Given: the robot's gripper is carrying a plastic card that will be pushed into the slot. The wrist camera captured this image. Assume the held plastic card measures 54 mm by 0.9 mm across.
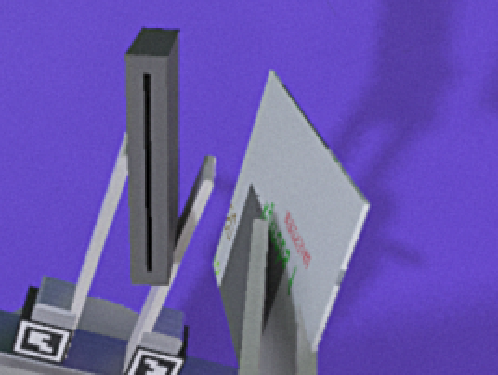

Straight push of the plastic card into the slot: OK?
No. Tilt the plastic card's tail end 9 degrees left, pivoting on its tip. Turn it 14 degrees counterclockwise, as seen from its tail end. Shift the plastic card 0.0235 m left and 0.0086 m away from the camera. Then slide it straight in.
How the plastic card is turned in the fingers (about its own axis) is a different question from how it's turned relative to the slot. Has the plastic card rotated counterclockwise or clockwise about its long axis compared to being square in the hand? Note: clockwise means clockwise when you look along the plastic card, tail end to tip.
Clockwise
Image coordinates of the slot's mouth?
(148,178)
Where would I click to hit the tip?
(241,171)
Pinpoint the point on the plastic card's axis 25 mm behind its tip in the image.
(257,209)
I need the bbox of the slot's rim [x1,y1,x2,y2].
[143, 76, 152, 269]
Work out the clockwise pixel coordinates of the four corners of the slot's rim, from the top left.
(143,76), (150,76), (152,269), (146,269)
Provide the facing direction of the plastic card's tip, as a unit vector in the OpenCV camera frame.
[-0.18, -0.47, 0.87]
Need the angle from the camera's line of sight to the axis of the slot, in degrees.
21
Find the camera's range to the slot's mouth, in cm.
22.5 cm
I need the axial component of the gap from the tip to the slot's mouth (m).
0.0056
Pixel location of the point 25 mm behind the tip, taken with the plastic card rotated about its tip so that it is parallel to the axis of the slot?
(240,207)
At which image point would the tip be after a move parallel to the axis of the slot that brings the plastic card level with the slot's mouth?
(242,164)
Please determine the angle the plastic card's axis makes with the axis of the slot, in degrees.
9
